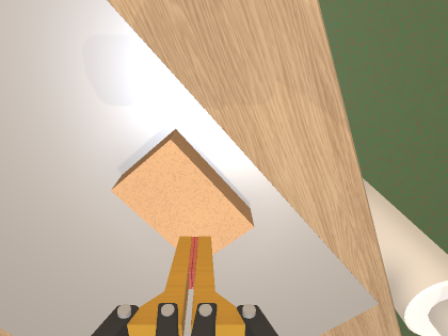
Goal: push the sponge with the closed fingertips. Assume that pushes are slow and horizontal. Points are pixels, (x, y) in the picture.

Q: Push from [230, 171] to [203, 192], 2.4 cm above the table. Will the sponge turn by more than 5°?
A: No

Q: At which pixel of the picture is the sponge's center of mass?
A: [186, 200]

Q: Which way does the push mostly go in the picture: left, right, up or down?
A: left
